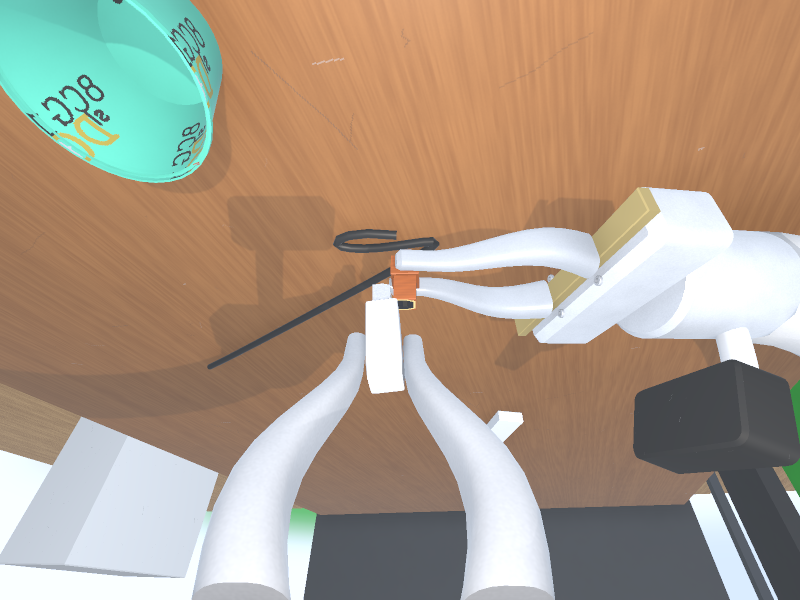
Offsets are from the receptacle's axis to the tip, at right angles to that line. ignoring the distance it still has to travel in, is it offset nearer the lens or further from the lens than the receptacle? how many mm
nearer the lens, 16.4 mm
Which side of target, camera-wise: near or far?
Near.
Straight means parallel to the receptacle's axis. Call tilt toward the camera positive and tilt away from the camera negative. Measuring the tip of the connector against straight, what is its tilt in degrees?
-18°
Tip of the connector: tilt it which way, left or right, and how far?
4° to the right
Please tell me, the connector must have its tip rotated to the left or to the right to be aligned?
To the right.
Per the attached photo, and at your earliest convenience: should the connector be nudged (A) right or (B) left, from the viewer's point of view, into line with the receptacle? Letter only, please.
A
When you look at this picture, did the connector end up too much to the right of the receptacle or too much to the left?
left
